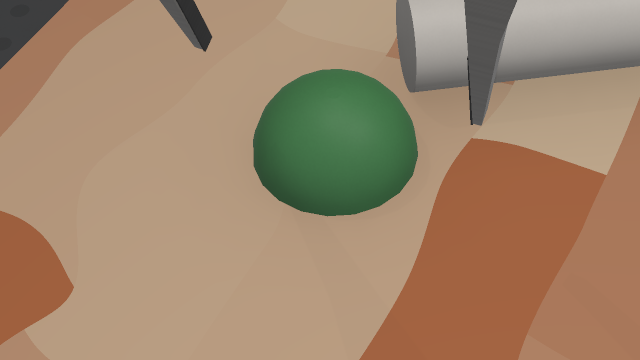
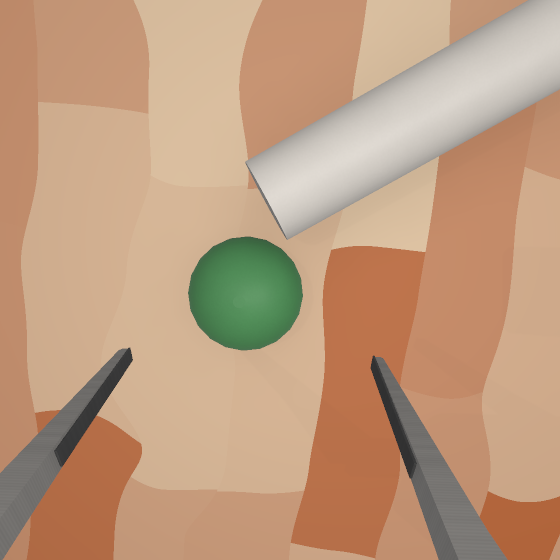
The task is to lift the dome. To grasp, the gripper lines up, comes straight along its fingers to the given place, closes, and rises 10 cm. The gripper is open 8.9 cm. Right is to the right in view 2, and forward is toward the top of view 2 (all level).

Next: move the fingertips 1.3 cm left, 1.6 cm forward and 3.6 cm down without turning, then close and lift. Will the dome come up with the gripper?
No

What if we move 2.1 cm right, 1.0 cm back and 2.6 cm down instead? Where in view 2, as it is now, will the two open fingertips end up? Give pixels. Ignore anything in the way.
[206, 357] and [401, 363]

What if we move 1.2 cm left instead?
[100, 353] and [339, 361]

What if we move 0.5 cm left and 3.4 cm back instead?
[121, 441] and [355, 449]
